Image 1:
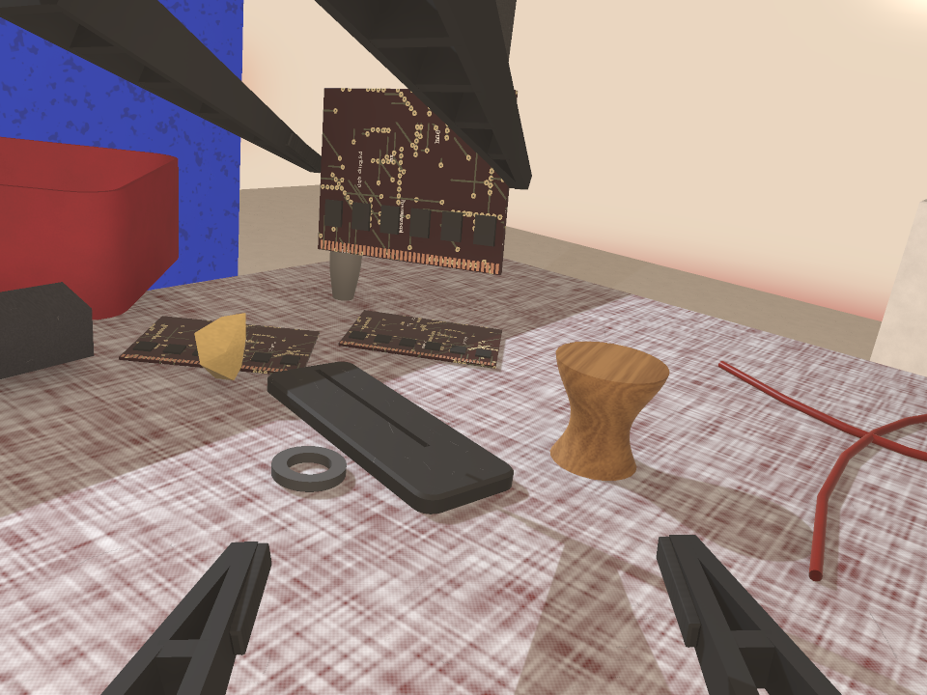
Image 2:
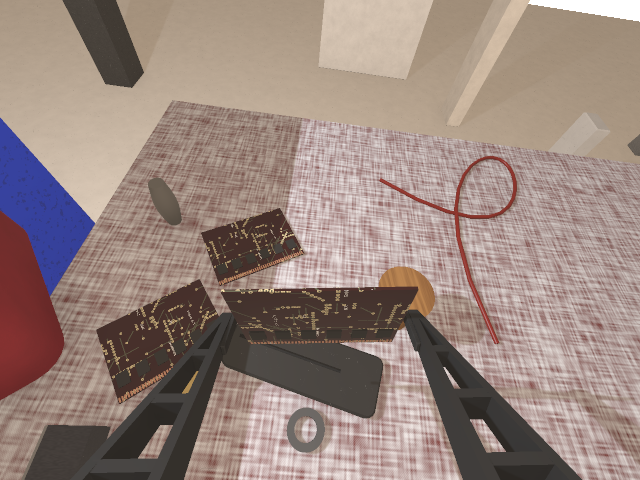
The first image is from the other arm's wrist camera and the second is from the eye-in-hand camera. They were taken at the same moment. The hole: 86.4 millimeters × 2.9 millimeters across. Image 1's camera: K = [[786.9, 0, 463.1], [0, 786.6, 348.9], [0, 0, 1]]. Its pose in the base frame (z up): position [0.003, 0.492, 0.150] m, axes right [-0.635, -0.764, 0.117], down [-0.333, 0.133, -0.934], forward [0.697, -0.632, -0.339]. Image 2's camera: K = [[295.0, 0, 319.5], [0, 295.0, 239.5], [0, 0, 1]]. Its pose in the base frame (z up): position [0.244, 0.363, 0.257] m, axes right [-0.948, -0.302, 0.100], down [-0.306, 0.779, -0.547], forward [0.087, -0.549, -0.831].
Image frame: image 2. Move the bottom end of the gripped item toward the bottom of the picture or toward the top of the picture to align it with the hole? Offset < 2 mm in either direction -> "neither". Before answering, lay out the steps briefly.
Lower end at [320, 341], hole at [289, 352]
Gap along the axis ≈ 69.3 mm
Pushed straight in, it lands at [311, 364]
Its miss has a component of 11.2 px toward the bottom of the picture
Scale that way ≈ 1.32 px/mm
Offset = 11.2 / 1.32 = 8.5 mm
=> Up
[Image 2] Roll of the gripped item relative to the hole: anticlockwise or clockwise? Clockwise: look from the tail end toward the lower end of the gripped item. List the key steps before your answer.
Across its lower end, its midline runs from [252, 343] to [388, 340]
Matched to the hole, that would run from [258, 322] to [388, 362]
So it's rolled about 18° anticlockwise
=> Anticlockwise
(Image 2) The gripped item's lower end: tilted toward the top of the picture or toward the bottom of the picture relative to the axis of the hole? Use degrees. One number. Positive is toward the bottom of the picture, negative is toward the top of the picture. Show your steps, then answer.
Lower end at [320, 341]
50 mm back along its center line: [319, 303]
If it were straight, that would be at [331, 313]
The difference has a component of 9.9 px toward the top of the picture
At about 2.08 px/mm, that's 9.9 / 2.08 = 4.8 mm
Its tail end leans asin(4.8 / 50) = 6° that way, so its lower end points toward the bottom of the picture
=> 6
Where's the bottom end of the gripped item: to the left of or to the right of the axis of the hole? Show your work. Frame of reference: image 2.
Lower end at [320, 341], hole at [289, 352]
Gap along the axis ≈ 69.3 mm
Pushed straight in, it lands at [311, 364]
Its miss has a component of 22.6 px to the right
Scale that way ≈ 1.25 px/mm
Offset = 22.6 / 1.25 = 18.1 mm
=> Right
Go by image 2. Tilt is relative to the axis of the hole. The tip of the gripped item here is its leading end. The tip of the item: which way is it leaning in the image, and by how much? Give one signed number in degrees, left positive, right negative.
-6°
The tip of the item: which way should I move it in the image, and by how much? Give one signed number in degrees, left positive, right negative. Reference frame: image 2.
6°
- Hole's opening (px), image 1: [367, 404]
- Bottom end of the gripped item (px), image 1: [403, 261]
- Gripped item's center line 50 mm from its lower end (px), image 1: [411, 126]
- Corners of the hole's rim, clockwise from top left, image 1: [315, 370], [320, 369], [428, 444], [423, 446]
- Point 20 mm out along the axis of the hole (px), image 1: [370, 361]
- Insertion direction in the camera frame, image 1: [-0.12, 0.93, 0.34]
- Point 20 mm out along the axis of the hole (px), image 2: [289, 346]
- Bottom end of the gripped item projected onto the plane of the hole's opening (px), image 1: [388, 423]
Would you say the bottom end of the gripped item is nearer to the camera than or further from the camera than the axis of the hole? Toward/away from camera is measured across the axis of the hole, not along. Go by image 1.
Nearer
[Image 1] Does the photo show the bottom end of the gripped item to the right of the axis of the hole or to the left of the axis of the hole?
Right
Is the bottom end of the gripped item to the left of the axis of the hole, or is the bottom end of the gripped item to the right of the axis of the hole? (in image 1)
Right
